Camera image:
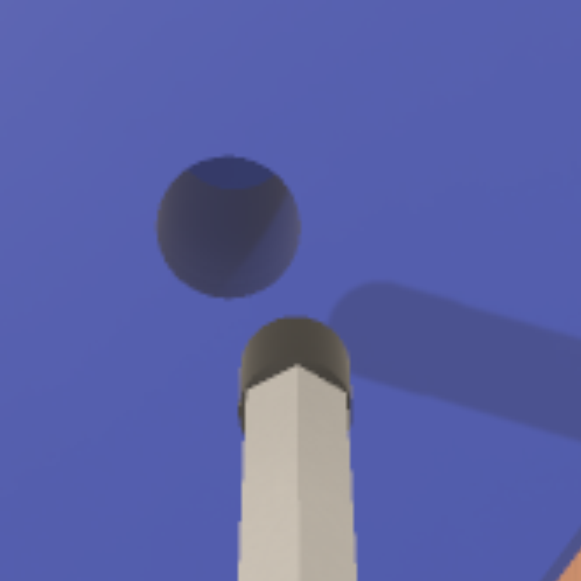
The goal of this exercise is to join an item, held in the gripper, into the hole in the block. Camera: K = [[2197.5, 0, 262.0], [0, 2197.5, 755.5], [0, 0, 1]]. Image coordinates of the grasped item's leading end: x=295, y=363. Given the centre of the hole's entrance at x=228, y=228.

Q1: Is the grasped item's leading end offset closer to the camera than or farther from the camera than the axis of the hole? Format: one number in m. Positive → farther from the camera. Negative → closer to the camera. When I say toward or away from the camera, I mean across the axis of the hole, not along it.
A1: 0.0062

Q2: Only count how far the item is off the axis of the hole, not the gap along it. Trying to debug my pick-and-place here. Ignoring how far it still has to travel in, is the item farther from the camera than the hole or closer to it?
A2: Farther

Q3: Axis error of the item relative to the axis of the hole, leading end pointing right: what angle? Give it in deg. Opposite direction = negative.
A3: 0

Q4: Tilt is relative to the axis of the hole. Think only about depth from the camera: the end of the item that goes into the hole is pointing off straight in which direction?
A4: Toward the camera

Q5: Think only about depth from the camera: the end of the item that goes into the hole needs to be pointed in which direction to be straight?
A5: Away from the camera

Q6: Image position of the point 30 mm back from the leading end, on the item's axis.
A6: x=296, y=554

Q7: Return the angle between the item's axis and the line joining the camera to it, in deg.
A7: 22°

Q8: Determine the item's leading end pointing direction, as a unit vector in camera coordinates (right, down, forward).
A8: [0.01, -0.53, 0.85]

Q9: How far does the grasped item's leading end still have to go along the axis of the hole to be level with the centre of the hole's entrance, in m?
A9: 0.0112 m

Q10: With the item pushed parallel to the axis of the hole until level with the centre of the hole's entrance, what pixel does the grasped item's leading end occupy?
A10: x=293, y=310

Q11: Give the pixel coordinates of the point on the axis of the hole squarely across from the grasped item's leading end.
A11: x=225, y=276

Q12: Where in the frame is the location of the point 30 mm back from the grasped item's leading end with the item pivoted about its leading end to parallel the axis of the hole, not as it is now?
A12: x=300, y=540
